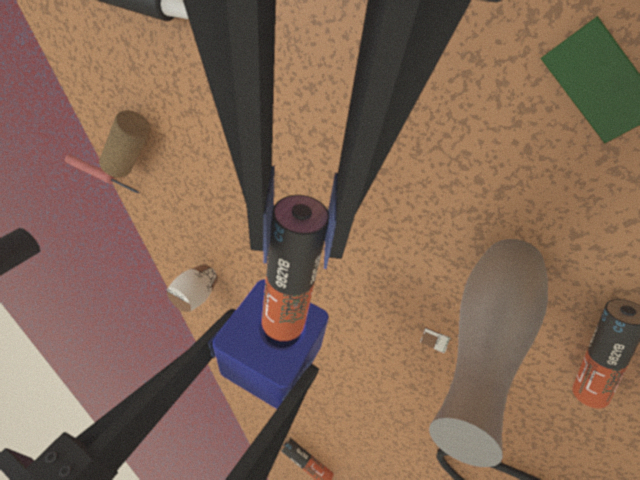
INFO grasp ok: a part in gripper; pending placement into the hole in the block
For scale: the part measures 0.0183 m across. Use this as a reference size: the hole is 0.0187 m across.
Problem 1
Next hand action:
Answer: Swing the part's back end 3 deg left and 5 deg toward the camera, pivoting on its leading end. Shift the part 8 mm away from the camera. Then push it straight in.

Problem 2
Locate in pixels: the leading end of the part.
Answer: (283, 321)

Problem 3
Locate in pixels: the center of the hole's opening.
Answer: (282, 328)

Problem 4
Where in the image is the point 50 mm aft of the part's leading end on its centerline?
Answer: (296, 244)

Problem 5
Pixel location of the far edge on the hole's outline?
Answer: (283, 310)

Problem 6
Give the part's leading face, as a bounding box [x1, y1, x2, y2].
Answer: [261, 303, 304, 341]

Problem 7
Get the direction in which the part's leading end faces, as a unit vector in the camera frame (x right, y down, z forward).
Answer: [-0.15, 0.67, 0.73]

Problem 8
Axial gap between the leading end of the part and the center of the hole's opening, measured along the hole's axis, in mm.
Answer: 23 mm

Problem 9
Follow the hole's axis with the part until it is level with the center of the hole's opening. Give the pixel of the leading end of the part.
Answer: (281, 344)

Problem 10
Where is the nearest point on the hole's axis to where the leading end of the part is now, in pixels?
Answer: (284, 304)

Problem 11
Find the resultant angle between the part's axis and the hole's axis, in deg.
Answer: 5 deg
